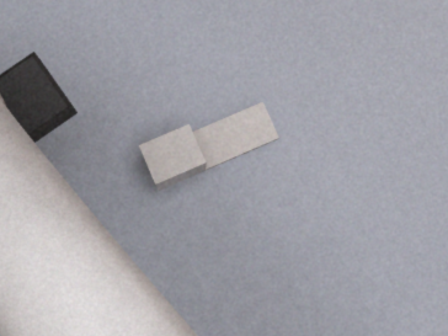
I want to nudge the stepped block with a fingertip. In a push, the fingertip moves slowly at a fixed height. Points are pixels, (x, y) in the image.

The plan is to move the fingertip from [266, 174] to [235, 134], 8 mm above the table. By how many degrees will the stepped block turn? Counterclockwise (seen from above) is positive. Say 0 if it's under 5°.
21
